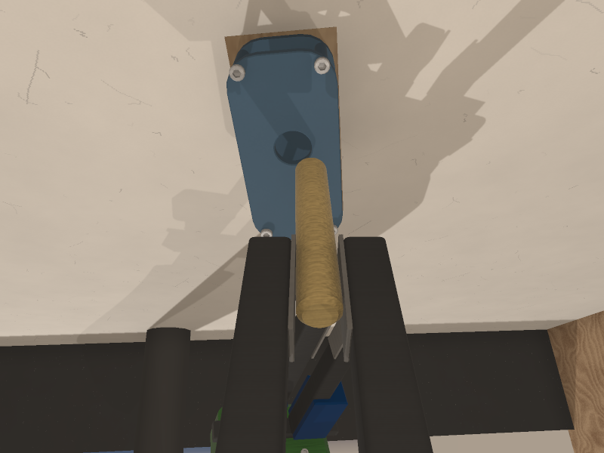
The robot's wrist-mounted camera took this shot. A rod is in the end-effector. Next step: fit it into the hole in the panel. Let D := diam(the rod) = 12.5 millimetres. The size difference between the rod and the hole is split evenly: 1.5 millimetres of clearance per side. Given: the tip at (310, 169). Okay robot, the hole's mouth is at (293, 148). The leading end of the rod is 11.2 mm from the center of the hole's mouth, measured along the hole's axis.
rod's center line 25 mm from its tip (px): (313, 205)
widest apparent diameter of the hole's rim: 37 px
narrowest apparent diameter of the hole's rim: 33 px
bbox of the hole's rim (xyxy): [274, 131, 311, 164]
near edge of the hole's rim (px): (293, 131)
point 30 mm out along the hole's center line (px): (291, 188)
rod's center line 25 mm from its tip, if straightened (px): (311, 206)
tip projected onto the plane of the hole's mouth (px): (310, 155)

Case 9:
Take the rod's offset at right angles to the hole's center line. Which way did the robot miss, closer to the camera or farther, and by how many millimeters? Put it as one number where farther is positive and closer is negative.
+3 mm

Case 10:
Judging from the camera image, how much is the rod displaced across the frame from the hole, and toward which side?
7 mm toward the right

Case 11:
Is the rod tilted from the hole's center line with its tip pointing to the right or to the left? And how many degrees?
left, 1°

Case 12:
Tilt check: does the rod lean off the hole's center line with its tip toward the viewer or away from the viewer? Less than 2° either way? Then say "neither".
neither

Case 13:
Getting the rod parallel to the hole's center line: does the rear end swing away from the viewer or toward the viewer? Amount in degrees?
away, 1°
